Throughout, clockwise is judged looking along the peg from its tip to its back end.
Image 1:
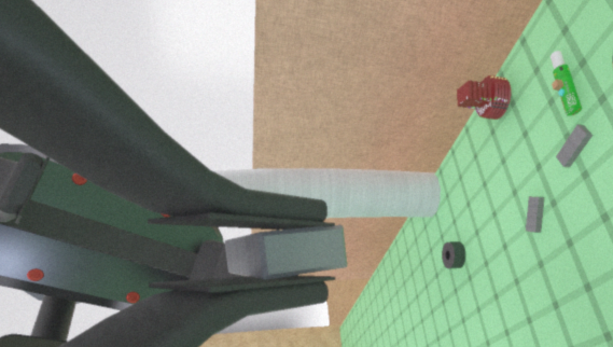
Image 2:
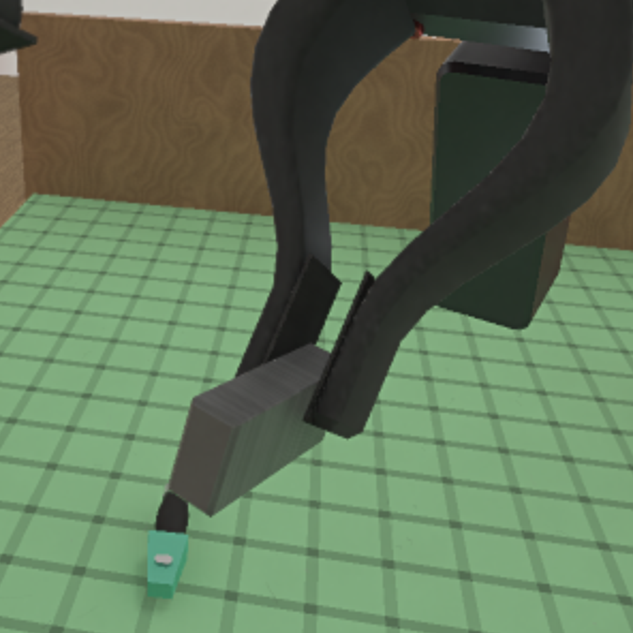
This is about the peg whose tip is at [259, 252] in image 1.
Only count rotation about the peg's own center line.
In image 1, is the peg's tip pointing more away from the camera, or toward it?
away

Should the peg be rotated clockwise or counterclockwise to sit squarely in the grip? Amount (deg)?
counterclockwise, 6.0°

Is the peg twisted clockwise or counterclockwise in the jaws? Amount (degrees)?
clockwise, 6.0°
